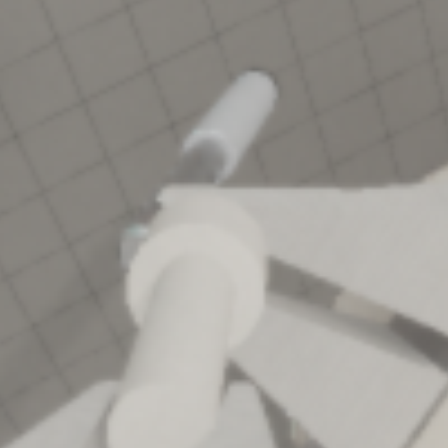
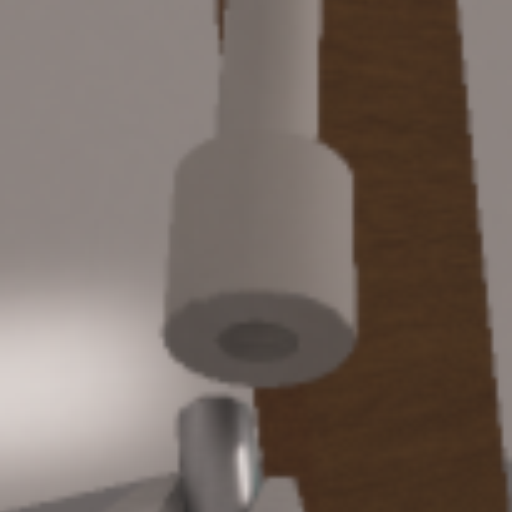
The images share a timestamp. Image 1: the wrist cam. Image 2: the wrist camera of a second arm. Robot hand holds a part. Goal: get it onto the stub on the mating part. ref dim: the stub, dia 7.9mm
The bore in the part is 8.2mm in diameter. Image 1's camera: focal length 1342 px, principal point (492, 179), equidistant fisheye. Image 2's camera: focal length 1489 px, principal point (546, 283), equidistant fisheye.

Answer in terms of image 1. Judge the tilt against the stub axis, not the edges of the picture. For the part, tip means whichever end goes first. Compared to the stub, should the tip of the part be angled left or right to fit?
Right.
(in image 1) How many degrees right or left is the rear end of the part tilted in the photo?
7° right.
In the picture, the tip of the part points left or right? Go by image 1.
left
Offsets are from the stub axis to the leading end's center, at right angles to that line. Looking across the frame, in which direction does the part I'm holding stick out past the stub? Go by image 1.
To the right.
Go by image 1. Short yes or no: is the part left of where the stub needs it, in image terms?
No
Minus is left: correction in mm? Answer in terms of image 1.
-10.6 mm
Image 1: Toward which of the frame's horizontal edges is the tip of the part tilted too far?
Toward the bottom edge
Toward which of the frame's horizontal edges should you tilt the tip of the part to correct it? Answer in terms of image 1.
Toward the top edge
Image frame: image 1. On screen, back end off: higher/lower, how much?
Higher, 4°
